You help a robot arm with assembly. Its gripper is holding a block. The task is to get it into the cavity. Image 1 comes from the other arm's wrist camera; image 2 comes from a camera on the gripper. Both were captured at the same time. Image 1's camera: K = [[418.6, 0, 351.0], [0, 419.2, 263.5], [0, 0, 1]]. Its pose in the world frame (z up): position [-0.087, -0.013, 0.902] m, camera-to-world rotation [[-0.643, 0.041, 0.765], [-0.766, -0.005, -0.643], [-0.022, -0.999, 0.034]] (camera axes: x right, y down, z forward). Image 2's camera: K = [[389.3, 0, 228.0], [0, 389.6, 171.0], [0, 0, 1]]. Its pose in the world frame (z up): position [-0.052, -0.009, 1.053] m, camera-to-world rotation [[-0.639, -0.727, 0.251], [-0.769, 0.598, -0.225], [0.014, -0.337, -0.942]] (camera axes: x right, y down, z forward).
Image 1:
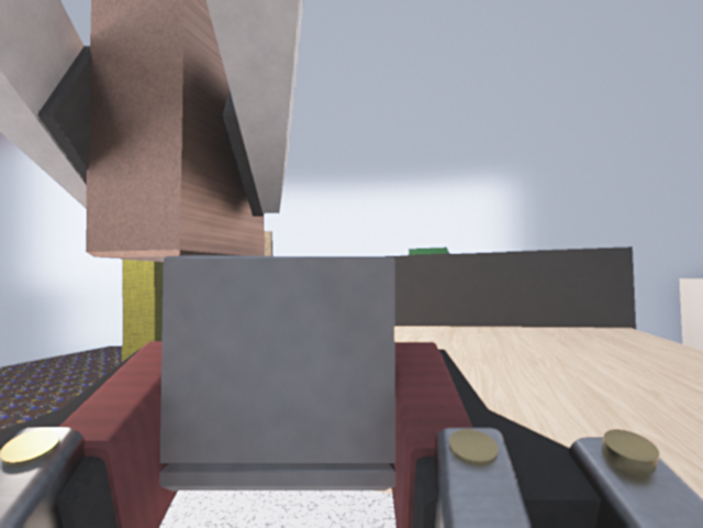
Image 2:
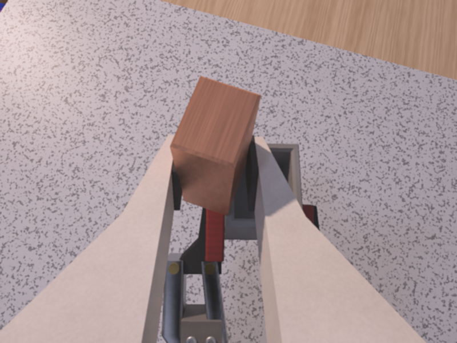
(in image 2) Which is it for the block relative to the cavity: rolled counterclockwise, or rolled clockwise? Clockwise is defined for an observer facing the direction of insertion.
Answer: clockwise

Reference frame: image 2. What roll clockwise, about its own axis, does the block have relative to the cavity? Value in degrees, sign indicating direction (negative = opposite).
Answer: 19

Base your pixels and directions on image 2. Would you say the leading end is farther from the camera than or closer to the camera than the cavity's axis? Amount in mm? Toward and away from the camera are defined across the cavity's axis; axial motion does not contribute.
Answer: 4 mm closer

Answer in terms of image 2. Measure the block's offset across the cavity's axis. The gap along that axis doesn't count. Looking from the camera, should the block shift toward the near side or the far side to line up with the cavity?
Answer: Far side

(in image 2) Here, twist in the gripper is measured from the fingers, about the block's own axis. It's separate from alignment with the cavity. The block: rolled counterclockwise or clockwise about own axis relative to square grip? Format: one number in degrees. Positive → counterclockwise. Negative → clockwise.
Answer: -19

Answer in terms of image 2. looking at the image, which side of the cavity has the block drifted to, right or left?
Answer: left

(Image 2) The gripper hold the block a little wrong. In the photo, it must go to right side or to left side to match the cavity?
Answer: Right side
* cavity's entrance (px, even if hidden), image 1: [296, 261]
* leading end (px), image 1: [184, 260]
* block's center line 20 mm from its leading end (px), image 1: [186, 145]
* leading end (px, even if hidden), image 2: [215, 182]
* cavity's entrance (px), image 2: [263, 183]
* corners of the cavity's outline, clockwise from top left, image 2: [234, 149], [291, 150], [295, 218], [234, 217]
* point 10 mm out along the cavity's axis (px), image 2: [267, 174]
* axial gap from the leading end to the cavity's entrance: 0 mm
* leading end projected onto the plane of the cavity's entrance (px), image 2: [215, 182]
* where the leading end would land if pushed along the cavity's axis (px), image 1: [184, 261]
